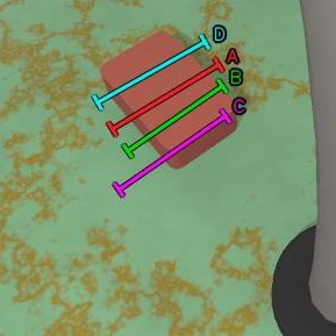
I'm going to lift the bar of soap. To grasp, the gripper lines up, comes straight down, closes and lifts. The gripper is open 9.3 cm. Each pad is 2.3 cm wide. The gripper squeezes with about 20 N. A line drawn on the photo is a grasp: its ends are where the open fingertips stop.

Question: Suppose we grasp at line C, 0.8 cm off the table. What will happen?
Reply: A finger hits the bar of soap on the way in.
